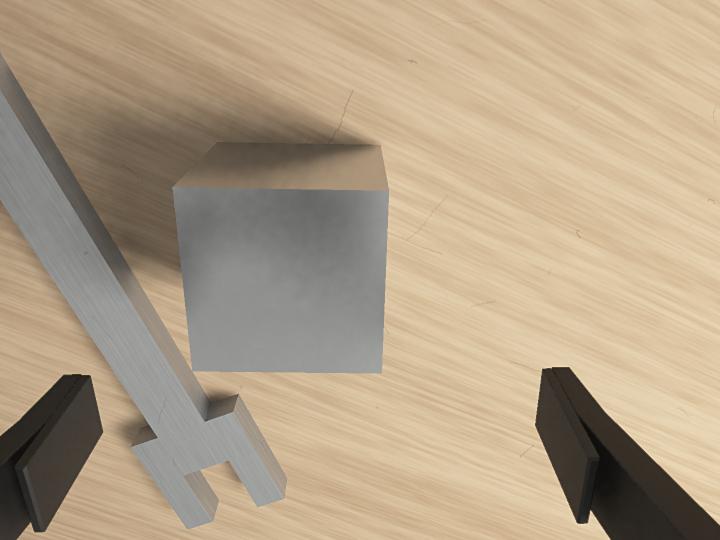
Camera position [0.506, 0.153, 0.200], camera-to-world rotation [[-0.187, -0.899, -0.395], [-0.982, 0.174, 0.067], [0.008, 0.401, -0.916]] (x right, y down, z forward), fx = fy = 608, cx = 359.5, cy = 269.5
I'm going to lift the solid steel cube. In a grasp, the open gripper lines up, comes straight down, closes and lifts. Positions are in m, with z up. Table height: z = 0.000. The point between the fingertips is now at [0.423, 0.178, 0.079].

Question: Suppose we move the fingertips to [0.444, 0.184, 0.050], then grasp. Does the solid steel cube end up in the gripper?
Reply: Yes

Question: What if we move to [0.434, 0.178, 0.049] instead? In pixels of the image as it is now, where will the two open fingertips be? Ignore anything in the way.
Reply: [124, 302] and [504, 297]

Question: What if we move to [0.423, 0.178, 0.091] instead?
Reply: [77, 435] and [552, 427]

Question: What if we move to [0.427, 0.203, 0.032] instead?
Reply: [74, 311] and [412, 306]

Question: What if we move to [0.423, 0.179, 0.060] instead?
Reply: [120, 360] and [512, 355]

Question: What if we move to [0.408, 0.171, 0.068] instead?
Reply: [158, 418] and [555, 412]

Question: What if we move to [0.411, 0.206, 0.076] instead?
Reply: [16, 450] and [428, 444]
